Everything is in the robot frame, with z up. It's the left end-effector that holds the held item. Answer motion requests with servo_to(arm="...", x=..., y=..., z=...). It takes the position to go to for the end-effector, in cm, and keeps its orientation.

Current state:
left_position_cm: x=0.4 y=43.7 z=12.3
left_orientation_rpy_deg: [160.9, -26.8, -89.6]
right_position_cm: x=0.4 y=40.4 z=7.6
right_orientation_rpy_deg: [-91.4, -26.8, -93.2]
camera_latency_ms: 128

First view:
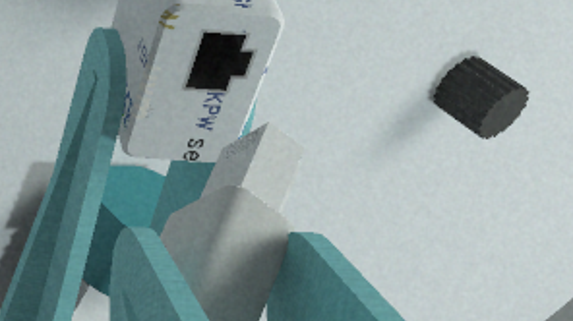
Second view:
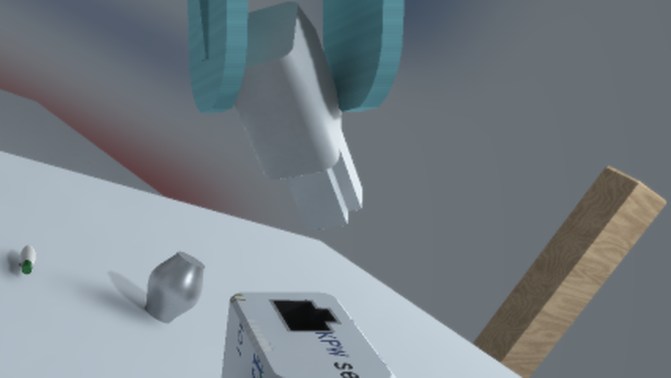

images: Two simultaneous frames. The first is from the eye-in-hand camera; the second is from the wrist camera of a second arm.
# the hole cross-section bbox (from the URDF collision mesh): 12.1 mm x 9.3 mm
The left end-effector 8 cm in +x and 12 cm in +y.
servo_to(arm="left", x=8.4, y=55.7, z=12.3)
